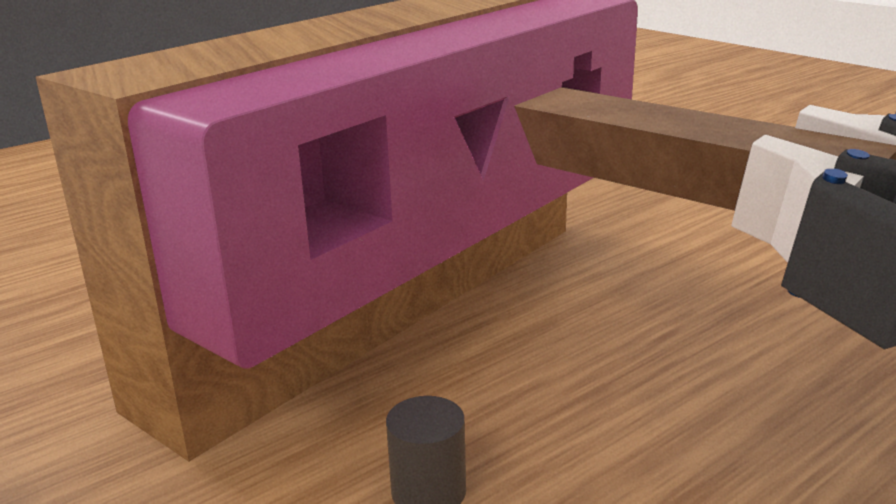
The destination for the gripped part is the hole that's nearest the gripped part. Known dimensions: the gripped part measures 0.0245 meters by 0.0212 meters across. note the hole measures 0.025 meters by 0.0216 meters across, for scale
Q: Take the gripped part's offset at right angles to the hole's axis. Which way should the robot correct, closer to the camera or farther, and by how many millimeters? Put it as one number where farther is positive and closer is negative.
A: -2.4 mm

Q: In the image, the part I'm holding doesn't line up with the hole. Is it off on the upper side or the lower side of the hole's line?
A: upper

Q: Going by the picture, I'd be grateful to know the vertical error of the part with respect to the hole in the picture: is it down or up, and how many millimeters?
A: Up, 6.8 mm
